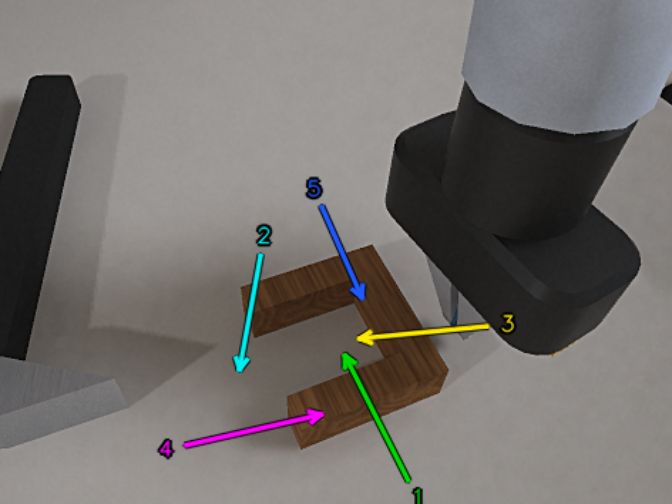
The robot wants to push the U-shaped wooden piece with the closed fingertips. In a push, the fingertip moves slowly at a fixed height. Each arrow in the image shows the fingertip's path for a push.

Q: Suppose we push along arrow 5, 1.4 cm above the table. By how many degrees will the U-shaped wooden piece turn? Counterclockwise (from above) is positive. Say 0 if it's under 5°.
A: -10

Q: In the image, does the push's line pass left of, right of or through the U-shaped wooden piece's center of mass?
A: Right of it

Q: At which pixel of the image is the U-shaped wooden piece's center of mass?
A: (351, 334)

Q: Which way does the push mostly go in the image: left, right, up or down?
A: down

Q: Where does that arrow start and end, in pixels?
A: From (321, 206) to (361, 297)
